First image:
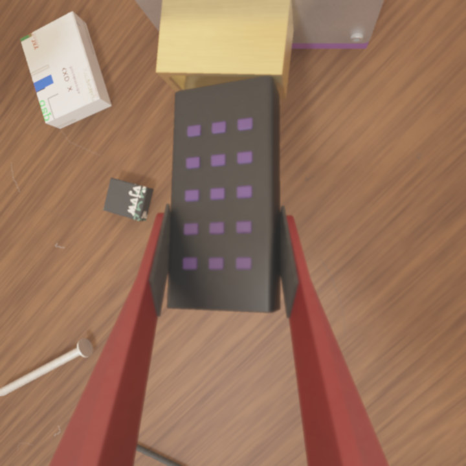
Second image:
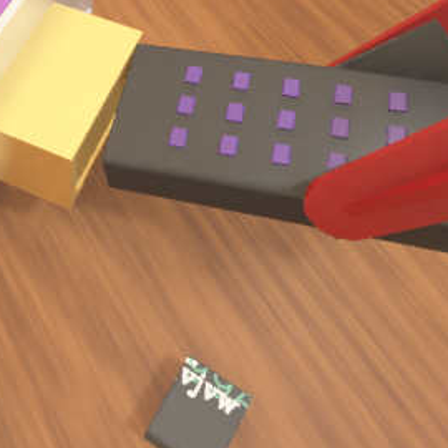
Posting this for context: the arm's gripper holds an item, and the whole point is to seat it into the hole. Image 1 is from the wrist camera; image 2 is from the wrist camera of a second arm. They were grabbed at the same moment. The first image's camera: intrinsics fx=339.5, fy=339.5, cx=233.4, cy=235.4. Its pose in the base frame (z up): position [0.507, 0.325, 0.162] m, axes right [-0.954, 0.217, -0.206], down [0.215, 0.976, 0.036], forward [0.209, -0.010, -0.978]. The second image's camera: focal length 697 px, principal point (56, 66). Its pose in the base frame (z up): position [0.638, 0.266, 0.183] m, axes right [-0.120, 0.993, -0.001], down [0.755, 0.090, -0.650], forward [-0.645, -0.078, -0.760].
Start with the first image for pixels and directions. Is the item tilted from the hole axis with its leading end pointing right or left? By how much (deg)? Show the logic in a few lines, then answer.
Leading end at (227, 94)
50 mm back along its center line: (225, 223)
If it were straight, that would be at (214, 224)
The difference has a component of 10.3 px right
At about 2.65 px/mm, that's 10.3 / 2.65 = 3.9 mm
Its tail end leans asin(3.9 / 50) = 4° that way, so its leading end points left
So: 4° left

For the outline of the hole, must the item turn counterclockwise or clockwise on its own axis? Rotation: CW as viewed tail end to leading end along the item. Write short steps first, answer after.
Across its leading end, its midline runs from (182, 101) to (277, 86)
Matched to the hole, that would run from (179, 99) to (277, 89)
So it's rolled about 6° counterclockwise
So: Clockwise

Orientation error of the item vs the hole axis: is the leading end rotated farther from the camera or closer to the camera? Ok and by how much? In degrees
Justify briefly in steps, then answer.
If it were straight, the item would be seen about 71° from end-on
It's seen about 60° from end-on
Its tail end leans 71 - 60 = 11° closer to the camera, so its leading end points farther from the camera
So: 11° farther

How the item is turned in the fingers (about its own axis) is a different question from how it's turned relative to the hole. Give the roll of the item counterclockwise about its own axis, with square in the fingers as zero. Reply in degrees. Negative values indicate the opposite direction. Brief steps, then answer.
Across its leading end, its midline runs from (182, 101) to (277, 86)
Square in the fingers, that would run from (177, 93) to (277, 95)
So it's rolled about 19° counterclockwise
So: 19

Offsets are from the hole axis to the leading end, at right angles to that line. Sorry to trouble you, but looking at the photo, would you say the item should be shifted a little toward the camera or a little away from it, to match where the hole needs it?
away

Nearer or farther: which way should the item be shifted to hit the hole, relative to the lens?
Farther
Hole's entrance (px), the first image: (224, 86)
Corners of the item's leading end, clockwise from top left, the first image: (172, 91), (272, 73), (280, 97), (190, 111)
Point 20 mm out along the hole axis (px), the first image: (219, 138)
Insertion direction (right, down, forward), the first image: [0.10, -0.99, -0.06]
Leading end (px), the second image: (123, 113)
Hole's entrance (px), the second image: (107, 119)
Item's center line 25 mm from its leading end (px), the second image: (218, 128)
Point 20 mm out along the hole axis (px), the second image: (177, 146)
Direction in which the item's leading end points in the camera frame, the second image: [-0.94, -0.13, 0.33]
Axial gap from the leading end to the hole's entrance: 3.8 mm
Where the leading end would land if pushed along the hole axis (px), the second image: (110, 108)
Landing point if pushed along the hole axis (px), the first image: (228, 84)

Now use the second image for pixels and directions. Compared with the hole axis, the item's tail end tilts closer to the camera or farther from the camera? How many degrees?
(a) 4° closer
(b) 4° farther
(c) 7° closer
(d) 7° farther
a

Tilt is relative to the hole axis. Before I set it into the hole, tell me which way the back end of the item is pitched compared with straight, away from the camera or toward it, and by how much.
Toward the camera by 4°

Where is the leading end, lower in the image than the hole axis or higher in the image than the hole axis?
Higher

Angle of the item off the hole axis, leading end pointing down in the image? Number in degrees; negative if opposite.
11
